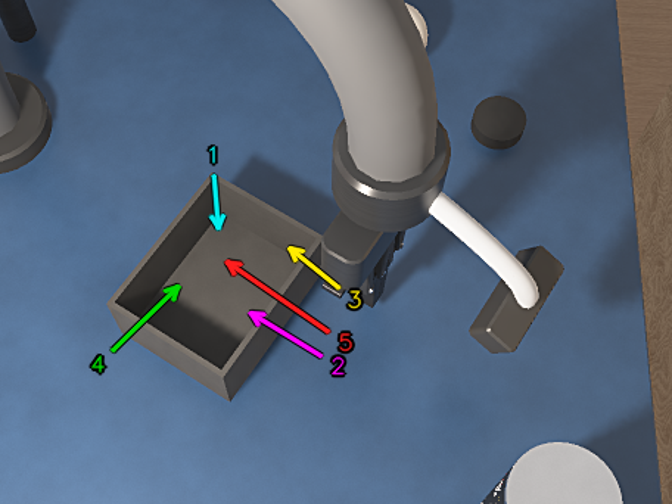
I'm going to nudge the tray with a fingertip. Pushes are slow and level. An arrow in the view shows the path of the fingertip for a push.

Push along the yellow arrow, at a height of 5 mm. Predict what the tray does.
It slides, and turns counterclockwise by about 20° (seen from above).
